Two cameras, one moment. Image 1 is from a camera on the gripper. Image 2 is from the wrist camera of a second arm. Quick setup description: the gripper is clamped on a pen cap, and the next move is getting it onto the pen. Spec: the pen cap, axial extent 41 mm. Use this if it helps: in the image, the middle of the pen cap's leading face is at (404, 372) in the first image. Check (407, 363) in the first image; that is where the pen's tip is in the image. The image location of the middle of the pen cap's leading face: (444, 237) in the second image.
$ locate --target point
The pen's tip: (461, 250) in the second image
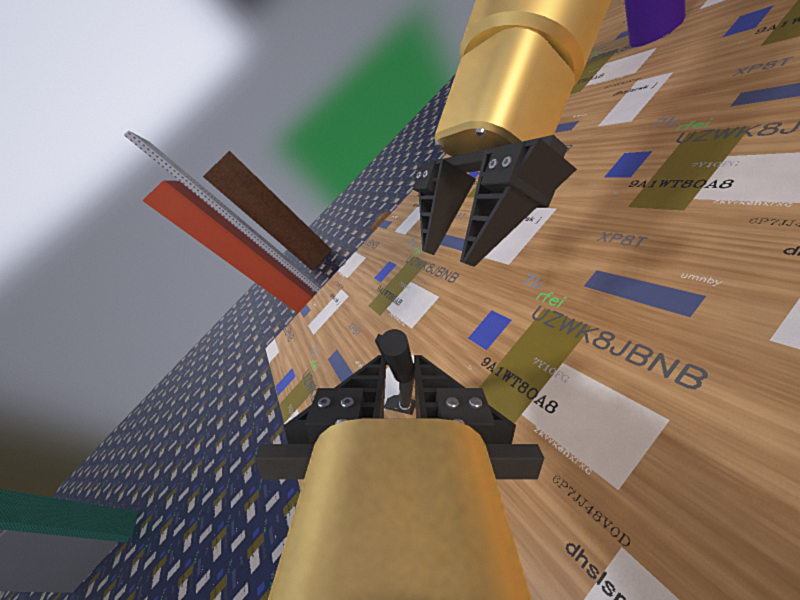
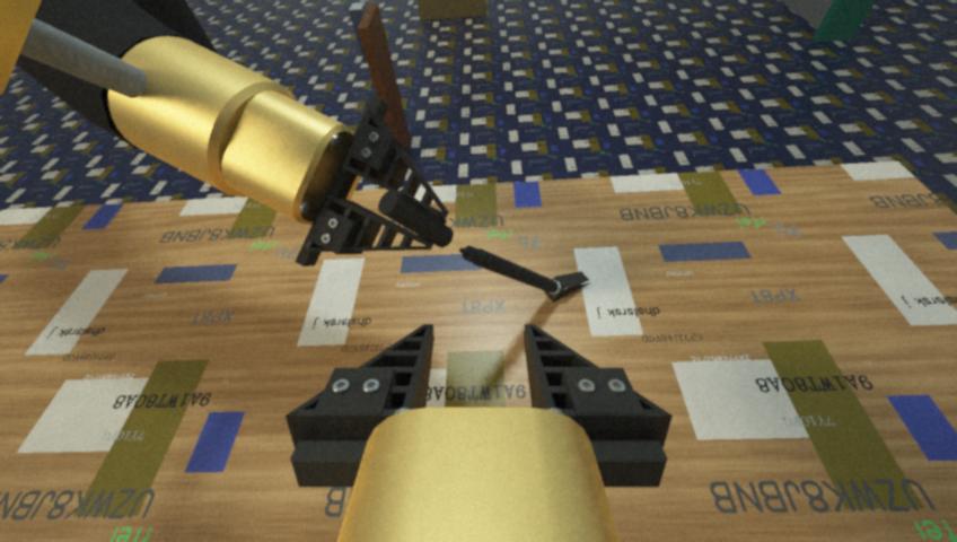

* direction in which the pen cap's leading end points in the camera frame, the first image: [0.12, 0.50, 0.86]
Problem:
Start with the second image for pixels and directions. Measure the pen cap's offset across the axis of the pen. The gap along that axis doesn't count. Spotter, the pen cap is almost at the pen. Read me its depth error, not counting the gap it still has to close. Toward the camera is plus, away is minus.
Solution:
-7.0 mm
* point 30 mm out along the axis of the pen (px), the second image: (420, 233)
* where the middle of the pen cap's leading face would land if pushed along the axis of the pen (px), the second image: (454, 241)
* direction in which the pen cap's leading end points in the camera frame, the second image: [0.53, 0.35, 0.77]
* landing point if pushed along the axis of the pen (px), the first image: (403, 376)
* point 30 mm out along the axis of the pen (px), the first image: (409, 343)
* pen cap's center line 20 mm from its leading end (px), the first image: (399, 359)
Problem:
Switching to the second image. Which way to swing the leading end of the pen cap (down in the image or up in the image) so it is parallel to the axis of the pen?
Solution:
up
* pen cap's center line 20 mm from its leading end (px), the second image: (419, 221)
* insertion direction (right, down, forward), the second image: [0.59, 0.25, 0.77]
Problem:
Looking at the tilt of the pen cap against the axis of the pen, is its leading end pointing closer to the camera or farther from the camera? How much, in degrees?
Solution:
1° farther
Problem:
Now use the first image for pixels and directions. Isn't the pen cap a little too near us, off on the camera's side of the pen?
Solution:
Yes
